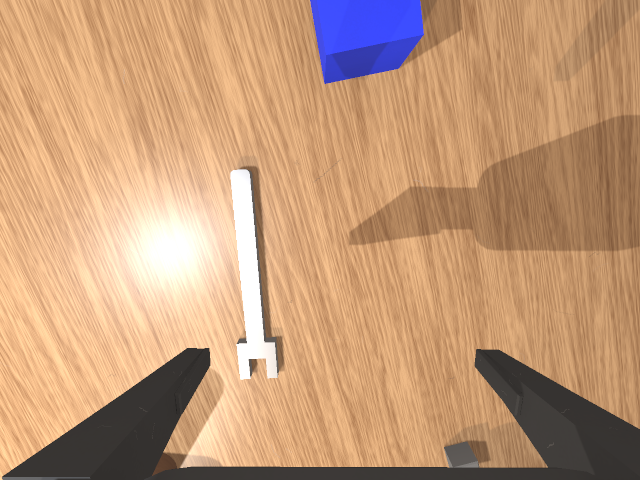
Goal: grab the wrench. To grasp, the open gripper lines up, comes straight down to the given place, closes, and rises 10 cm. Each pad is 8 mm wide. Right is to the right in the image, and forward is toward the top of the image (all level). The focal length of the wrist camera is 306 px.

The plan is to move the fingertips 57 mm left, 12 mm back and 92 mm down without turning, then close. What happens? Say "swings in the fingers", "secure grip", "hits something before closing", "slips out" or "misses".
misses
